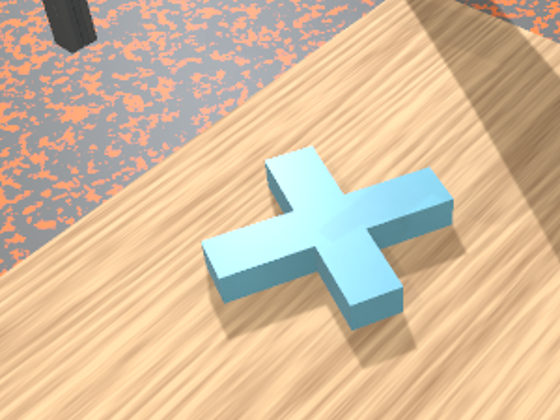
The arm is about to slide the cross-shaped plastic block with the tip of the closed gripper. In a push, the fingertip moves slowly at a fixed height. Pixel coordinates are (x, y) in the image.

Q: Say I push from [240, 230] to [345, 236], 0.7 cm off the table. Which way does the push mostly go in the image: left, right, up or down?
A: right

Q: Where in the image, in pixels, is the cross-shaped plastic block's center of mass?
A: [330, 232]

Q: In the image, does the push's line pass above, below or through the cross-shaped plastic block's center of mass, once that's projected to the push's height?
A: Through it

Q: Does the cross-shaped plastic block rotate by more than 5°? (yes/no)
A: no
